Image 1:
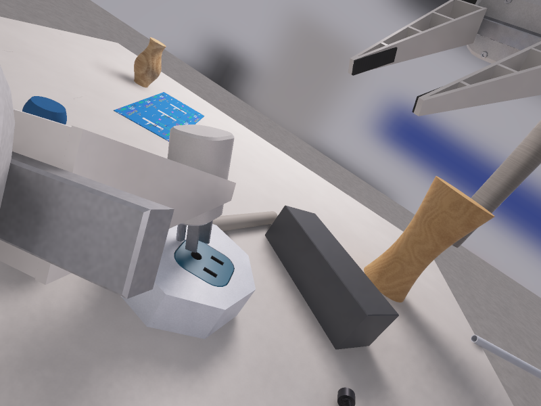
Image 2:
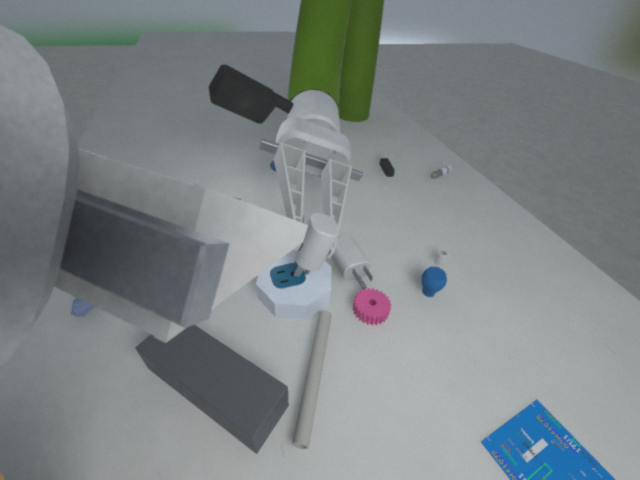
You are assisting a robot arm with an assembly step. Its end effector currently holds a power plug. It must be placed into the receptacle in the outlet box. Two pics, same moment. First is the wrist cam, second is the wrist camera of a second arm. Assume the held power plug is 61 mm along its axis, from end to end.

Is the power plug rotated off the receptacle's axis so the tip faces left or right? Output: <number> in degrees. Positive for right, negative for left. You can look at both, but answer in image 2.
-20
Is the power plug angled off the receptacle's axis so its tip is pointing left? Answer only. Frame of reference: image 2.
yes
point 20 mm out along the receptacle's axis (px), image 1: [222, 233]
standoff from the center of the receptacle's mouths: 0.003 m
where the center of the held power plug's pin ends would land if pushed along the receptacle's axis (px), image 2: [300, 274]
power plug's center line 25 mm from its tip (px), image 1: [195, 200]
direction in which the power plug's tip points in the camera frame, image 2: [-0.38, 0.75, 0.55]
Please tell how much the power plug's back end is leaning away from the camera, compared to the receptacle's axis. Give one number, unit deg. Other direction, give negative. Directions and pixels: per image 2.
4
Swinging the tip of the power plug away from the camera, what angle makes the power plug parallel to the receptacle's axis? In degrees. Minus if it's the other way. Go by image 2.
4
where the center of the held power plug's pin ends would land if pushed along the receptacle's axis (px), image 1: [187, 247]
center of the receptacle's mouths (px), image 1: [205, 261]
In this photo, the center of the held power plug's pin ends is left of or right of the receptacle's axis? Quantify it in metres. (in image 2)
0.013 m right
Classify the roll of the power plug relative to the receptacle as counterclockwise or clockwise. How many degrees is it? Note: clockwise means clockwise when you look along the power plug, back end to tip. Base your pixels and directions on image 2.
13° clockwise
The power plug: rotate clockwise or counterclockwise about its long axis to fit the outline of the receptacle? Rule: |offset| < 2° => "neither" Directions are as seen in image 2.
counterclockwise
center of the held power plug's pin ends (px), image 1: [189, 243]
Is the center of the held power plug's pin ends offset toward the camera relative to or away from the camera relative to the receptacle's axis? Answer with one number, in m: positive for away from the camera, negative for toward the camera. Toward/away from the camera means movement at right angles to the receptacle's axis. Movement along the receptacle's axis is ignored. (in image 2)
0.001
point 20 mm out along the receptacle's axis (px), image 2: [287, 260]
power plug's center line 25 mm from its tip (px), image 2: [310, 253]
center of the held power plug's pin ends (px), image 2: [300, 272]
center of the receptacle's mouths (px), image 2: [287, 275]
